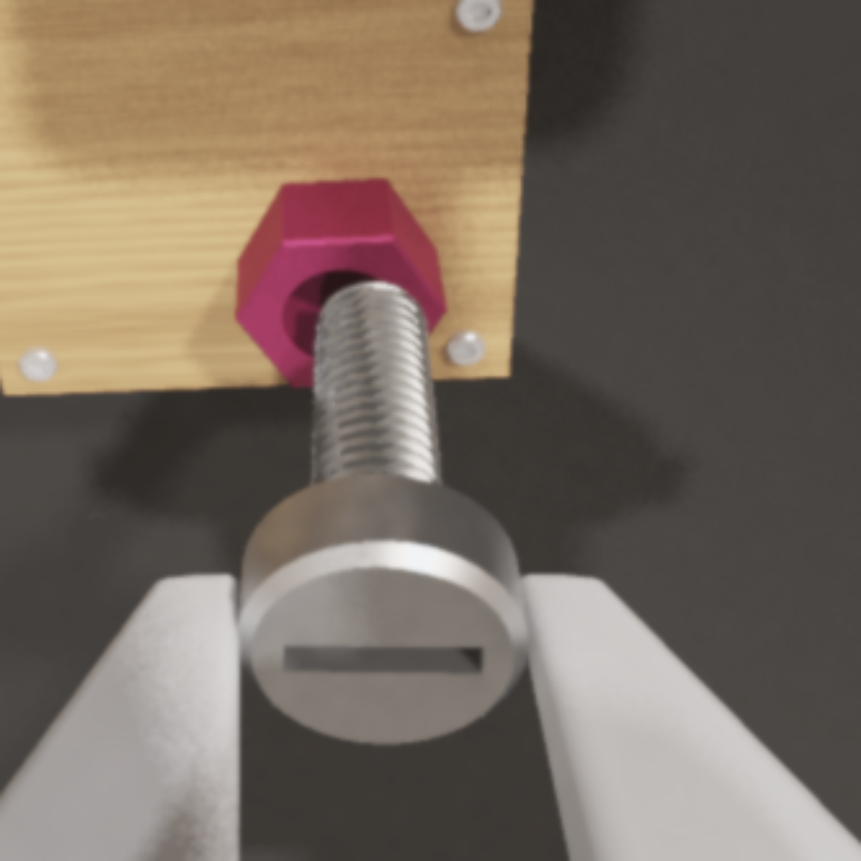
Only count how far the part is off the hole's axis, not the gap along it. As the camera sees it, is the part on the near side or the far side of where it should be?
the far side
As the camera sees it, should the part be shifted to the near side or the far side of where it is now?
the near side
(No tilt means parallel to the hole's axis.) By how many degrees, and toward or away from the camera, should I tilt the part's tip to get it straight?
3 degrees, toward the camera.
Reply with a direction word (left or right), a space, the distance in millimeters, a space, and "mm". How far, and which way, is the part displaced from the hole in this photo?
right 3.2 mm
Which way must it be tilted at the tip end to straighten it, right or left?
left
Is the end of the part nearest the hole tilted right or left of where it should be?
right
